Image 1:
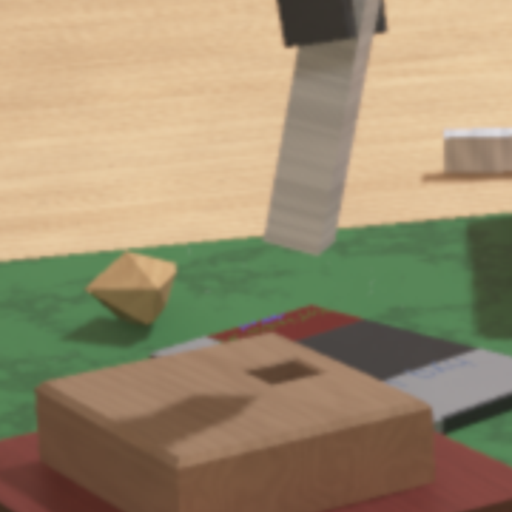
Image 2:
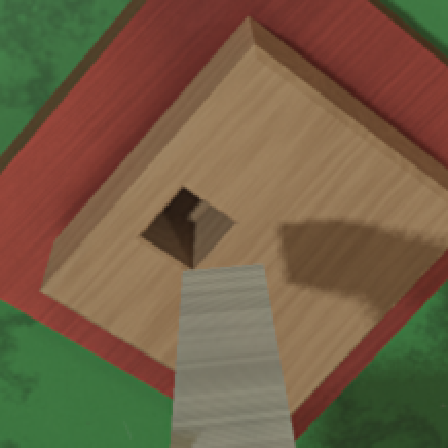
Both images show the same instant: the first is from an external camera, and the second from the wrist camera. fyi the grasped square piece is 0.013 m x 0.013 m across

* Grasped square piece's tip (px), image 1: [299, 240]
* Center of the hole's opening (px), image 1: [283, 370]
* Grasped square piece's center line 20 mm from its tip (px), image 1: [314, 156]
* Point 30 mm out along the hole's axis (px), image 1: [277, 244]
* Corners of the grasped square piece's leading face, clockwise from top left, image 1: [262, 240], [280, 226], [334, 240], [318, 255]
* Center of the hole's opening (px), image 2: [188, 231]
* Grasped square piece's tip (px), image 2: [225, 306]
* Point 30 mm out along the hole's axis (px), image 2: [187, 336]
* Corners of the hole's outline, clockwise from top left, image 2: [183, 188], [236, 224], [193, 272], [139, 238]
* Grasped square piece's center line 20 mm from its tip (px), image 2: [228, 375]
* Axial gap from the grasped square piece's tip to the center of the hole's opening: 32.8 mm
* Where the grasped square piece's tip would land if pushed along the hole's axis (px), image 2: [218, 197]
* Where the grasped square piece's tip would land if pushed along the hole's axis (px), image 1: [305, 381]

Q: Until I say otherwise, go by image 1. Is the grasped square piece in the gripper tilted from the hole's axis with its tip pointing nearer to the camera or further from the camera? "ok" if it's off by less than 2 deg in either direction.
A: Further

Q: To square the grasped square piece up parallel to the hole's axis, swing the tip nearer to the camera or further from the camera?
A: Nearer

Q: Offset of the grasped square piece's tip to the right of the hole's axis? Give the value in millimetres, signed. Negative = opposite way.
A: 4.8

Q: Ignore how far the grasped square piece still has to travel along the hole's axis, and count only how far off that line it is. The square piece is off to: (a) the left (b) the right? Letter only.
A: b

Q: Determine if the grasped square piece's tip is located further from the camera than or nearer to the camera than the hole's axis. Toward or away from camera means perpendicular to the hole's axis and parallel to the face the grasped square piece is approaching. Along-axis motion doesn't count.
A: Nearer

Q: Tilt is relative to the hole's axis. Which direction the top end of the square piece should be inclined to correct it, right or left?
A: It should be inclined to the left.

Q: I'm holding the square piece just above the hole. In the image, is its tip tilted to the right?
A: No

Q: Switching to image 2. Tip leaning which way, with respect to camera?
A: Away from the camera.

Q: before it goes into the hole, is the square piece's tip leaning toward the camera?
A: no

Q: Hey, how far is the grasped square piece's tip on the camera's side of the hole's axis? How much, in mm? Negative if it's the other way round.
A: 7.3

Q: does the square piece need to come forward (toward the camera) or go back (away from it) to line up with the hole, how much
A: back, 7.3 mm
